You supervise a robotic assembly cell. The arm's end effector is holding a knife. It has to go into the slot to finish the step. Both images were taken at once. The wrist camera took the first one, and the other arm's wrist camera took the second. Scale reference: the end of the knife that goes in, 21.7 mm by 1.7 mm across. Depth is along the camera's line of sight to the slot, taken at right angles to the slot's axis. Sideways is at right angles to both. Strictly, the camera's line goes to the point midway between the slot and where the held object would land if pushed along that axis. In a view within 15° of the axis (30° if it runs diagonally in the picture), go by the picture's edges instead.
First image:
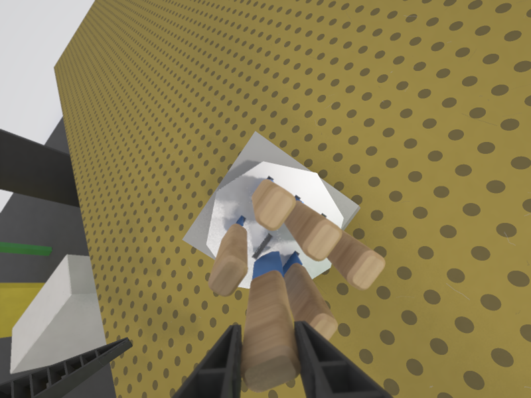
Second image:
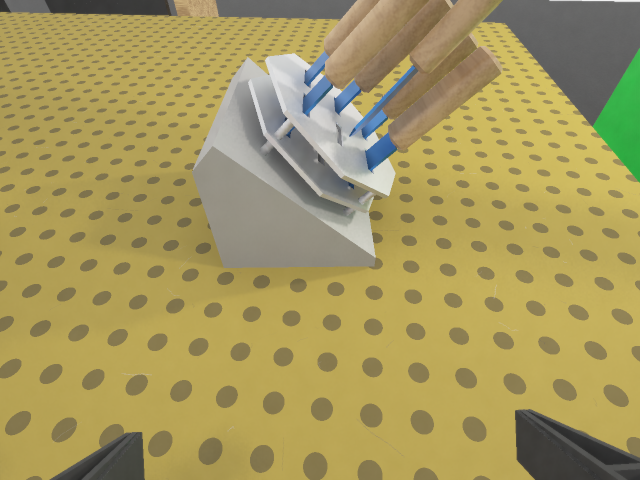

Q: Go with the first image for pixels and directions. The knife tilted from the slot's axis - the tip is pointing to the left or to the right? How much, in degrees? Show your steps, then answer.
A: Tip at [266, 254]
50 mm back along its center line: [267, 281]
If it were straight, that would be at [273, 284]
The difference has a component of 5.7 px to the left
At about 1.63 px/mm, that's 5.7 / 1.63 = 3.5 mm
Its tail end leans asin(3.5 / 50) = 4° that way, so its tip points to the right
Answer: right, 4°
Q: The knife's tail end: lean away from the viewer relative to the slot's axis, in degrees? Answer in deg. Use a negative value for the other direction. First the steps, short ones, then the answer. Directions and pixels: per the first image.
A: If it were straight, the knife would be seen about 22° from end-on
It's seen about 19° from end-on
Its tail end leans 22 - 19 = 3° toward the viewer, so its tip points away from the viewer
Answer: -3
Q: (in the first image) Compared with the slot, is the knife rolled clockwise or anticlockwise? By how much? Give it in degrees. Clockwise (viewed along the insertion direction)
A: clockwise, 30°
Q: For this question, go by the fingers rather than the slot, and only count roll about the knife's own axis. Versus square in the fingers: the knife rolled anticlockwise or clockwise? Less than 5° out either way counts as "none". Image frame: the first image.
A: anticlockwise
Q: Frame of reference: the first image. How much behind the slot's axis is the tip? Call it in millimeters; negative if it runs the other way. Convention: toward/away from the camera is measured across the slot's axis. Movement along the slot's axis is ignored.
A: +5.0
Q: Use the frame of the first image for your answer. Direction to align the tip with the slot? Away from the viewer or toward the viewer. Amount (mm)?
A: toward, 5.0 mm
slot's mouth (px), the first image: [262, 246]
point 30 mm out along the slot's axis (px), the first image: [265, 260]
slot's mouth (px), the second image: [339, 134]
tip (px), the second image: [351, 135]
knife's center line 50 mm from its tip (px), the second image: [415, 68]
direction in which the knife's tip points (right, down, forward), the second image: [-0.62, 0.53, 0.58]
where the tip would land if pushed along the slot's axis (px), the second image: [345, 141]
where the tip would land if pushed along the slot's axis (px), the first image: [266, 251]
